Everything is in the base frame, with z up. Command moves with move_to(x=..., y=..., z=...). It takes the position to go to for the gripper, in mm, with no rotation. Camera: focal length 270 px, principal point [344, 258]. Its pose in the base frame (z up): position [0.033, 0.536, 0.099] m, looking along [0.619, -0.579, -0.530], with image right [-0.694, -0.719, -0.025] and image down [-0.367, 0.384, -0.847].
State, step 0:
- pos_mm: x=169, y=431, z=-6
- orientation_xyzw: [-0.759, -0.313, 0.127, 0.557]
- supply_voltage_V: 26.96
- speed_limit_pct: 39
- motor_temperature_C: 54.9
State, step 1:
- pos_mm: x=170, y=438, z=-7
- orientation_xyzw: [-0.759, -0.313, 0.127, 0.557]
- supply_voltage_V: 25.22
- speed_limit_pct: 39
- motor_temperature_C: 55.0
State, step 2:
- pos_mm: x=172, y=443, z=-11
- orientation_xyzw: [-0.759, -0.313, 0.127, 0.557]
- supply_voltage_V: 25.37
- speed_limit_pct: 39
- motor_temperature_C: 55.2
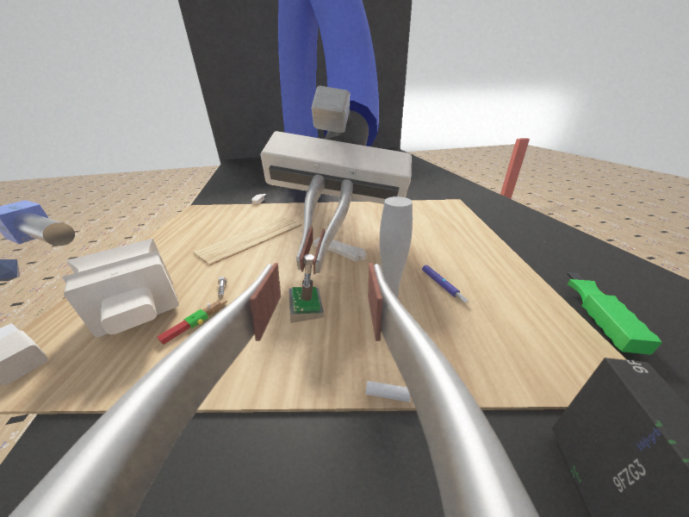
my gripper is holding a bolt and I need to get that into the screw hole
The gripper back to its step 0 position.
move_to(x=169, y=431, z=-6)
